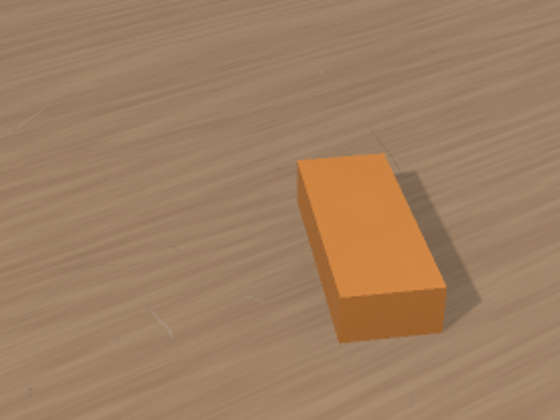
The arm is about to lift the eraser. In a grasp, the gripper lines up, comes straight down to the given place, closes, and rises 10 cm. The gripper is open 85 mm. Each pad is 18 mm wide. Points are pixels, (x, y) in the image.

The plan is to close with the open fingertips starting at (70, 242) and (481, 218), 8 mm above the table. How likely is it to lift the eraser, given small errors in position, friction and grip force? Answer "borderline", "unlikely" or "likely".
likely
